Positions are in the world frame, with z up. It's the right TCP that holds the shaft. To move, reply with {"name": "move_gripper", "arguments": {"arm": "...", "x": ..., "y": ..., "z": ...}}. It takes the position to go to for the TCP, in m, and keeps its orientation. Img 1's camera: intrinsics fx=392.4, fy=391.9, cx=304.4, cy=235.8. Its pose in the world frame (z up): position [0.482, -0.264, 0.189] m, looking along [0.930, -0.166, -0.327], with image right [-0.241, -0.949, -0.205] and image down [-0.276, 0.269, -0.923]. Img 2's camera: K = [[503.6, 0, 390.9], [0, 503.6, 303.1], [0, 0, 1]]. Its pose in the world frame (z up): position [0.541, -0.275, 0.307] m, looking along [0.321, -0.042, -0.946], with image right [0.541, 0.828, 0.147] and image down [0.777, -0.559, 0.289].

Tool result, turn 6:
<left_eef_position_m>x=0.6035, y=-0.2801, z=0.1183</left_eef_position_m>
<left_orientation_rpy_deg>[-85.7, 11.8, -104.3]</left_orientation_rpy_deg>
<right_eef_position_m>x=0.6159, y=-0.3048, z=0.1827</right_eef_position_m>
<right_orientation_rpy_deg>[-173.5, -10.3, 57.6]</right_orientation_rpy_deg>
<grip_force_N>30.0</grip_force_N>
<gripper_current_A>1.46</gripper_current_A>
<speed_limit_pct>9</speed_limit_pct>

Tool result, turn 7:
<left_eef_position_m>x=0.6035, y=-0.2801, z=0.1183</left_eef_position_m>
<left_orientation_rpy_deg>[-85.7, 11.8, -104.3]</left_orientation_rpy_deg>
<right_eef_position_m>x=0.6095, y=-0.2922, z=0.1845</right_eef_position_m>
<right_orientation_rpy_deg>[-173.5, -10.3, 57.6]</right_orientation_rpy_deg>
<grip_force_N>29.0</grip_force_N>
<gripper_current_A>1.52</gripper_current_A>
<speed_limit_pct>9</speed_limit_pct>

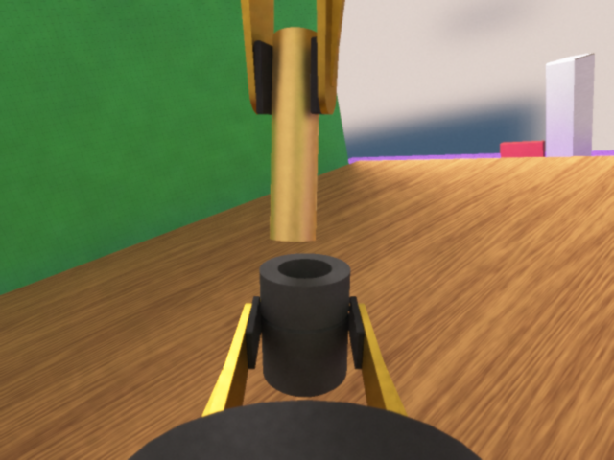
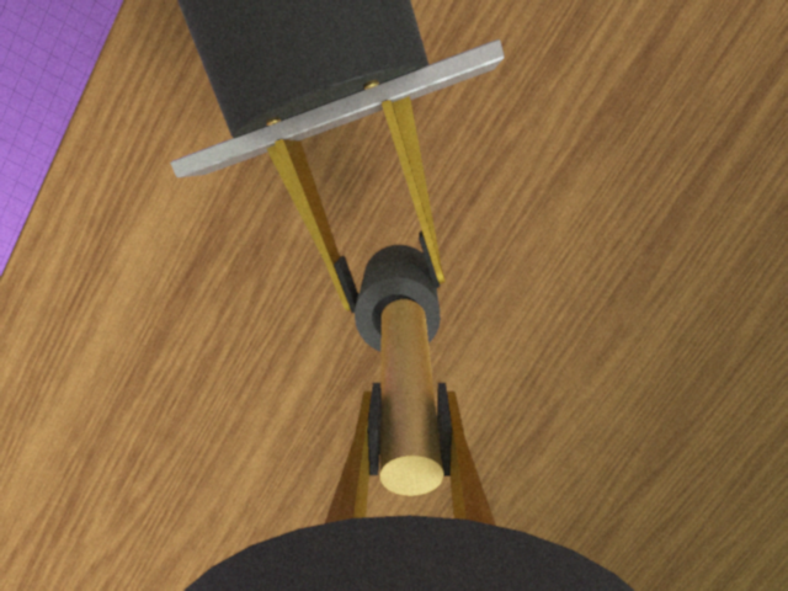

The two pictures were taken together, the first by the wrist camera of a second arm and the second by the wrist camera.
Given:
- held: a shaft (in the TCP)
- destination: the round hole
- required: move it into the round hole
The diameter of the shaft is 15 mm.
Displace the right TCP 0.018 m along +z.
{"name": "move_gripper", "arguments": {"arm": "right", "x": 0.6095, "y": -0.2922, "z": 0.2025}}

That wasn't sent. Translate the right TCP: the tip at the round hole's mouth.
{"name": "move_gripper", "arguments": {"arm": "right", "x": 0.6131, "y": -0.2946, "z": 0.1717}}

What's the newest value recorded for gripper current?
1.52 A
